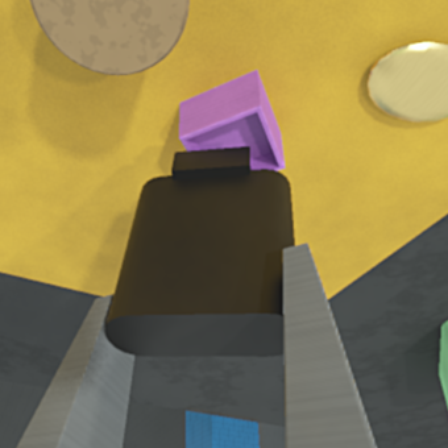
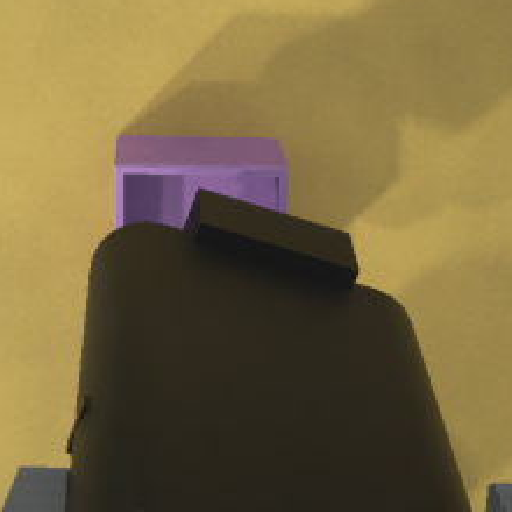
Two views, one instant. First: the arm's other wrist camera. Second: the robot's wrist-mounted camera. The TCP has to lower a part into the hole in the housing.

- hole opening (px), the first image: [233, 154]
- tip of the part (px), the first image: [215, 179]
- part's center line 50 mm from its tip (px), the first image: [205, 279]
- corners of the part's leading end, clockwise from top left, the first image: [177, 151], [248, 145], [250, 205], [186, 208]
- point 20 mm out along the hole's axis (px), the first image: [235, 195]
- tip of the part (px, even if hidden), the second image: [247, 272]
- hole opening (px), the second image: [200, 250]
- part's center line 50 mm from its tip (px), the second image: [272, 487]
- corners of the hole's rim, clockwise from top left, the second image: [123, 173], [279, 176], [276, 327], [121, 323]
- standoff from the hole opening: 9.5 mm
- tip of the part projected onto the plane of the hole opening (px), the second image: [243, 252]
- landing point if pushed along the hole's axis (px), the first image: [214, 160]
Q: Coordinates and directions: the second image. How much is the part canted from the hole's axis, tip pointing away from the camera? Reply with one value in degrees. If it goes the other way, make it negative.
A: -11
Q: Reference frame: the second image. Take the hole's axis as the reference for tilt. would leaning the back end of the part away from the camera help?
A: no
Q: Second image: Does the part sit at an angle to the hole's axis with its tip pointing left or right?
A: right
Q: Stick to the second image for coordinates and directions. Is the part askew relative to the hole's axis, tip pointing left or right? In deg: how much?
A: right, 2°
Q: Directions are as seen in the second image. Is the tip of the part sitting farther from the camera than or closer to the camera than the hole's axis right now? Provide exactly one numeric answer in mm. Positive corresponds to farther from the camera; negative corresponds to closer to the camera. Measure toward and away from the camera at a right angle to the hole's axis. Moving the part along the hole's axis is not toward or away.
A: 1.3
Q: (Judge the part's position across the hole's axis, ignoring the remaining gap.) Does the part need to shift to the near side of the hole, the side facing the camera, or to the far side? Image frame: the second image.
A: near
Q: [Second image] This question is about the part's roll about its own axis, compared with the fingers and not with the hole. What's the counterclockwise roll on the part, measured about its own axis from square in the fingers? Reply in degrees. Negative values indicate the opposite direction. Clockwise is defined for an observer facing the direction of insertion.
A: -17
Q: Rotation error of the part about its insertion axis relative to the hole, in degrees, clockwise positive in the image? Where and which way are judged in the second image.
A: +17
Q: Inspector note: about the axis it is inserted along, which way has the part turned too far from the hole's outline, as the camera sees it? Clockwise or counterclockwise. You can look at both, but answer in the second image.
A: clockwise
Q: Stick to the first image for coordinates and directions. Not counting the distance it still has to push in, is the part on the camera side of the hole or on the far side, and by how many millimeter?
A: On the far side, 2.4 mm.
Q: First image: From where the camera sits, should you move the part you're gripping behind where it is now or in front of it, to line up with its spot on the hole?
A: In front
